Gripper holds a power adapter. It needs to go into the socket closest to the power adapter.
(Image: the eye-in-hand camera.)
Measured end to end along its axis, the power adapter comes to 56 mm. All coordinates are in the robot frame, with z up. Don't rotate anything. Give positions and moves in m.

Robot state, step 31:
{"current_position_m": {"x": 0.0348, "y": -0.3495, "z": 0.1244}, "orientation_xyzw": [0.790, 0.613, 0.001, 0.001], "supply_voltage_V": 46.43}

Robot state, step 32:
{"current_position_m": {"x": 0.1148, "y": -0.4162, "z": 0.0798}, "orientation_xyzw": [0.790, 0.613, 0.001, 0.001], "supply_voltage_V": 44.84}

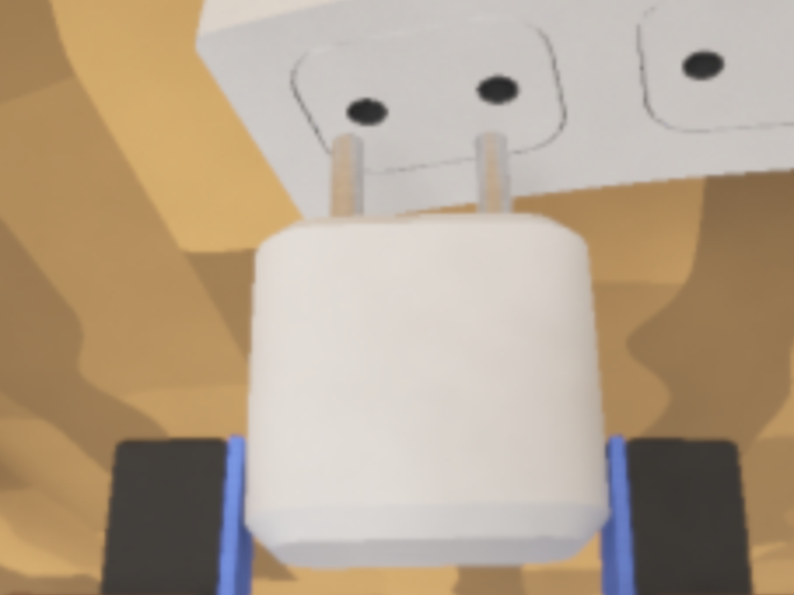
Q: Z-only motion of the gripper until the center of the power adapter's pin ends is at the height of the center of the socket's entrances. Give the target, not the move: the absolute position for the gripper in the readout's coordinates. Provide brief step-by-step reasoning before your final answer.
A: Now at {"x": 0.1148, "y": -0.4162, "z": 0.0798}
Move by {"x": 0.0000, "y": 0.0000, "z": -0.0094}
x: 0.1148 + 0.0000 = 0.1148
y: -0.4162 + 0.0000 = -0.4162
z: 0.0798 - 0.0094 = 0.0704
So: {"x": 0.1148, "y": -0.4162, "z": 0.0704}
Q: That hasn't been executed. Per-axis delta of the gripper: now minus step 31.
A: {"x": 0.0800, "y": -0.0667, "z": -0.0446}
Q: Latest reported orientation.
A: [0.790, 0.613, 0.001, 0.001]
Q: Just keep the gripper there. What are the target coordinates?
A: {"x": 0.1148, "y": -0.4162, "z": 0.0798}
